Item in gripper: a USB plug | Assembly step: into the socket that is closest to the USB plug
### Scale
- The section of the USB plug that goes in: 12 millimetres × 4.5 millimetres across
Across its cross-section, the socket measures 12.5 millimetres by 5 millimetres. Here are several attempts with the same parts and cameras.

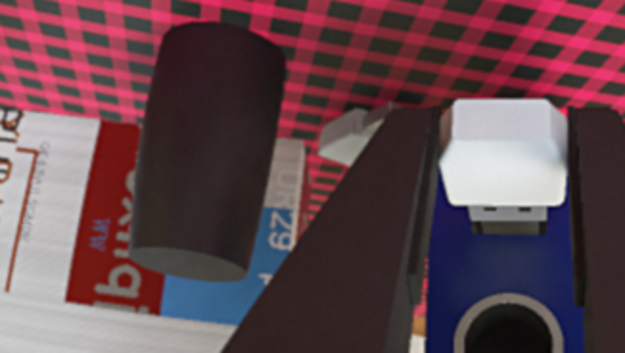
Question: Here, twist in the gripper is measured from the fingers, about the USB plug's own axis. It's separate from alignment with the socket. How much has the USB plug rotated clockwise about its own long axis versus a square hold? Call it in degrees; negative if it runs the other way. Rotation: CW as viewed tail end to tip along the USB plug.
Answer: 0.0
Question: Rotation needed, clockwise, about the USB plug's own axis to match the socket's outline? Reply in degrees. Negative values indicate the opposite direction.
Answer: 0.0
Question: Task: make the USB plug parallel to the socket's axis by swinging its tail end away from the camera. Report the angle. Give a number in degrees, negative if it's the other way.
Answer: 0.0

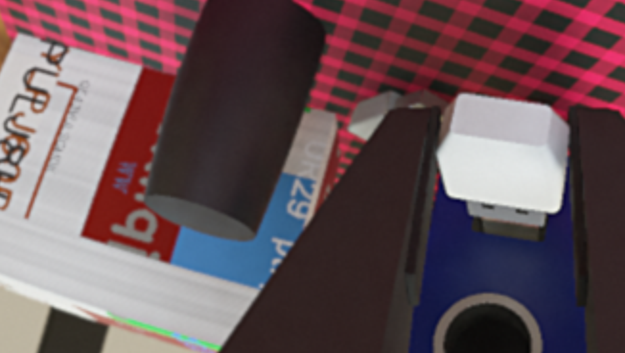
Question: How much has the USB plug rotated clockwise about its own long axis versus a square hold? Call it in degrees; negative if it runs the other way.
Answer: 9.2
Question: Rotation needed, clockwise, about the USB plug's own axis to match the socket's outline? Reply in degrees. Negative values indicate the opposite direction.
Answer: 0.0
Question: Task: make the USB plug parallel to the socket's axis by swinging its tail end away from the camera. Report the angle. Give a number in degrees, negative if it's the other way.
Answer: 0.1

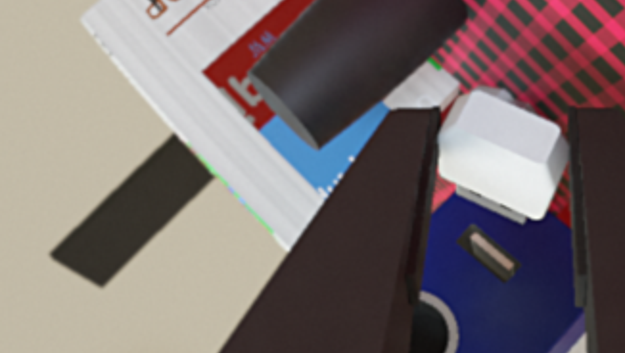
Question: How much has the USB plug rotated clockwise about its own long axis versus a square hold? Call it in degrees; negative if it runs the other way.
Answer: 23.8
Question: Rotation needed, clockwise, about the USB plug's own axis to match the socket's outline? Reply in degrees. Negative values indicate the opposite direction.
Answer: 17.2
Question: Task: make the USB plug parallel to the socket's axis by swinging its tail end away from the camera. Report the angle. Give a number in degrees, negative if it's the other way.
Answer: 5.6

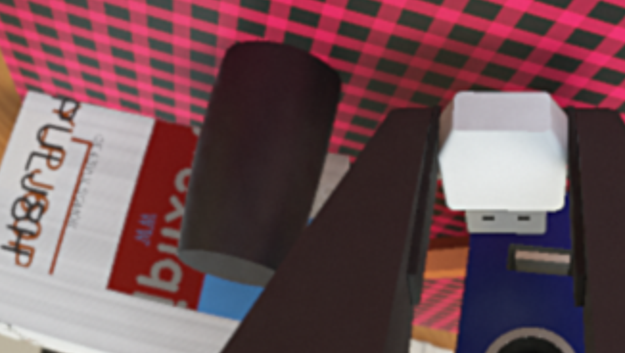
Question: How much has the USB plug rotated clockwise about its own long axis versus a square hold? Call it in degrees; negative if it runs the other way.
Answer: 0.0
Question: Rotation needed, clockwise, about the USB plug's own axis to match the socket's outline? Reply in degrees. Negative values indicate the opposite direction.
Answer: 5.8
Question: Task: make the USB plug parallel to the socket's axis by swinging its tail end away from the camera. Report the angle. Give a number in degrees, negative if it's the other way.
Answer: -4.4
